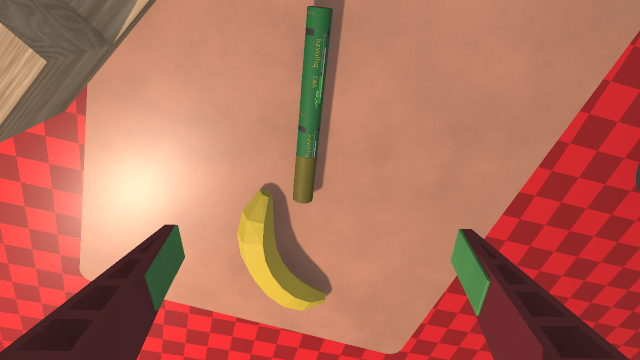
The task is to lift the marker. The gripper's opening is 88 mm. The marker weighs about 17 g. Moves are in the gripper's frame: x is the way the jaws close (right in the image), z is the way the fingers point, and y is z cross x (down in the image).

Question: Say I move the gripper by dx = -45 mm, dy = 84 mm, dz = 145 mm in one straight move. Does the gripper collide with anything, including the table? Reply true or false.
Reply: false

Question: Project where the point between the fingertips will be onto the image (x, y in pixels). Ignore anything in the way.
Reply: (262, 208)

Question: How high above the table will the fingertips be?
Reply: 16 mm

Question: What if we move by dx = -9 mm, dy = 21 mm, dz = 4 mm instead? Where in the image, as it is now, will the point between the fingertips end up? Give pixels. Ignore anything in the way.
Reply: (293, 282)

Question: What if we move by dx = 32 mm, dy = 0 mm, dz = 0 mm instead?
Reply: (418, 244)

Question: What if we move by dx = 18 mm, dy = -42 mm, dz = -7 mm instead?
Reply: (391, 128)

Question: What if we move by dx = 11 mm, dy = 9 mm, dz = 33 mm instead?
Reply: (345, 209)

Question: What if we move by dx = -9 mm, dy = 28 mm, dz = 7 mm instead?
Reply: (294, 290)

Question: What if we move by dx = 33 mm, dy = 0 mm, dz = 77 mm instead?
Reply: (383, 148)

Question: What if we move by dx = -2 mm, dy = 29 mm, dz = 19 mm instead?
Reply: (314, 268)

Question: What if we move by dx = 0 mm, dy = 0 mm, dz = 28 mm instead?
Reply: (318, 197)
